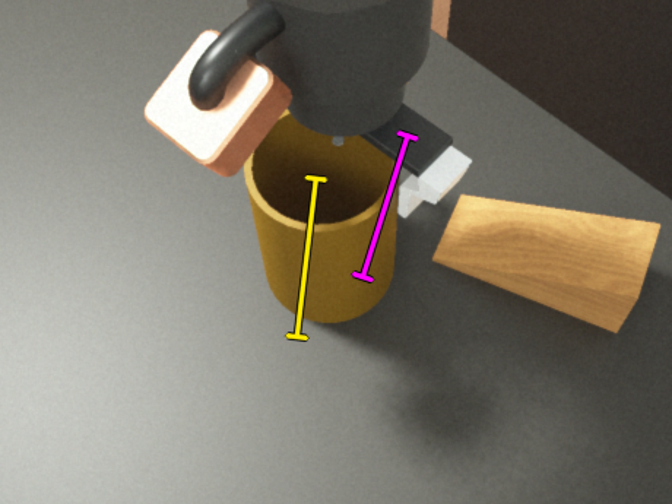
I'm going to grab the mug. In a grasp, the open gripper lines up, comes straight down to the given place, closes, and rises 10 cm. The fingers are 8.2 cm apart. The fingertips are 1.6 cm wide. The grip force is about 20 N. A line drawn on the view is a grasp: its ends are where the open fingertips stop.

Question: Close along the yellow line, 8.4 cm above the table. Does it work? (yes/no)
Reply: yes
